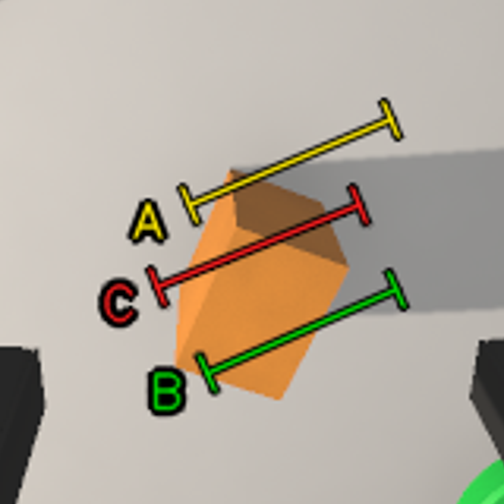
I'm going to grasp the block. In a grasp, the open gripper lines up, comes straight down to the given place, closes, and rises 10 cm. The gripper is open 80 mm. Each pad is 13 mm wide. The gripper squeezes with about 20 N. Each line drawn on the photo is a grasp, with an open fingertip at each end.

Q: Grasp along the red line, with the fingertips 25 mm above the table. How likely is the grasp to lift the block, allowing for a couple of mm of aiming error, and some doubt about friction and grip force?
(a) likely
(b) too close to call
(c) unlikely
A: a
